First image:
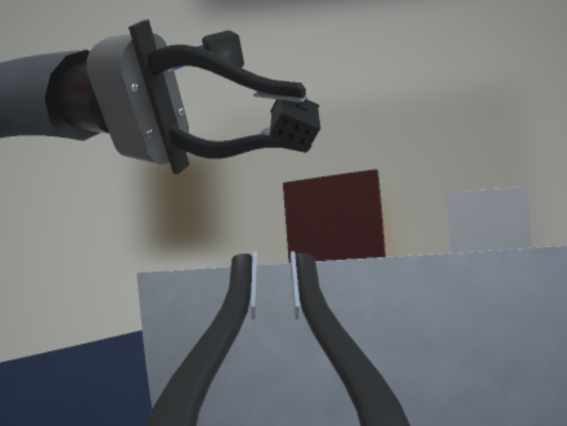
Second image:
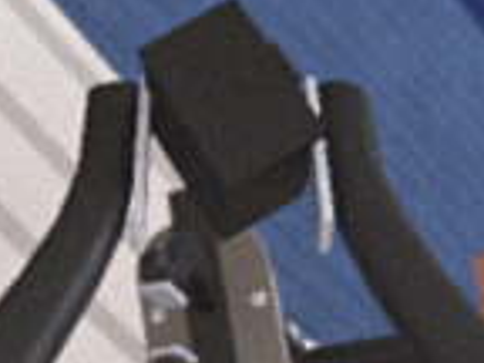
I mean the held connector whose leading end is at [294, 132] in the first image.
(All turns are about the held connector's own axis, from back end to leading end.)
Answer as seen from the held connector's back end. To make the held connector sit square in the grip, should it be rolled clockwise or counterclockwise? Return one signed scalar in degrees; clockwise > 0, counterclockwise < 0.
32

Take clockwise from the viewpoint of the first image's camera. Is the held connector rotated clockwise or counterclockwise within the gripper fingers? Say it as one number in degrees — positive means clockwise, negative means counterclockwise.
32

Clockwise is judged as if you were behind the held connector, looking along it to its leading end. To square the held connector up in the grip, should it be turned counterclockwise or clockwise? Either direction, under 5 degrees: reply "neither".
Clockwise

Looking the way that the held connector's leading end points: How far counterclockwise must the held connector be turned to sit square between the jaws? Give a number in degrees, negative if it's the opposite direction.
-32
